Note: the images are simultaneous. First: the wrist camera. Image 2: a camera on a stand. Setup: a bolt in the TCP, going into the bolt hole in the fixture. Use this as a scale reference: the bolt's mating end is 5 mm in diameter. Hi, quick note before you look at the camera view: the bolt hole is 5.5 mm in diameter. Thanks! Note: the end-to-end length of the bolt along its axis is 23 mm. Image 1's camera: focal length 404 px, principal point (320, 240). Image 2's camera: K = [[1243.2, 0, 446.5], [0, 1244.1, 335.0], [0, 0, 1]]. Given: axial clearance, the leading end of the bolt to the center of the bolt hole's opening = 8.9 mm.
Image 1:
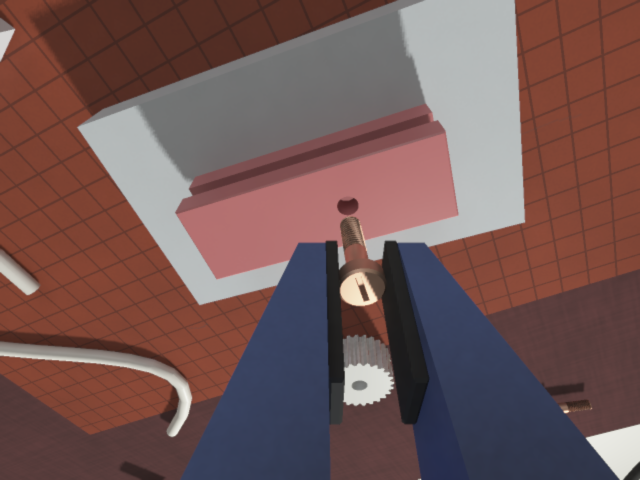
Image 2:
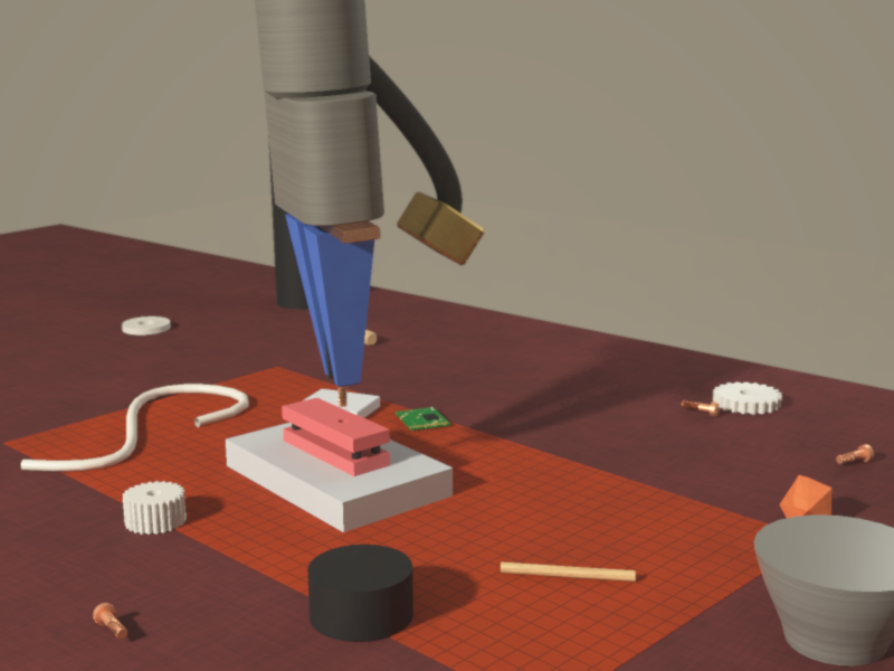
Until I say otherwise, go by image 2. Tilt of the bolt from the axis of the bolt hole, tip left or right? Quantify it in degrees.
1° left
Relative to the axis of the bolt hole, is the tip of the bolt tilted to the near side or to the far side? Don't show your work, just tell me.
far side
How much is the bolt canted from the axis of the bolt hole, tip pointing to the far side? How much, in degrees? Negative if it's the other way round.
2
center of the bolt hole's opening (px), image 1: (347, 206)
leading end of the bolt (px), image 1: (350, 224)
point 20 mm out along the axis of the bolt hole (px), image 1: (353, 253)
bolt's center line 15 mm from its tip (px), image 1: (357, 263)
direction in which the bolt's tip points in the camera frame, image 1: [-0.04, -0.57, 0.82]
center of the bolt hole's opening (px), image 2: (342, 421)
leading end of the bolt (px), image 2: (342, 405)
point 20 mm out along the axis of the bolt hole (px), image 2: (341, 386)
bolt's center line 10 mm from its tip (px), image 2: (342, 388)
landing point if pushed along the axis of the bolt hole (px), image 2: (343, 420)
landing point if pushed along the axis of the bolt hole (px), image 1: (347, 205)
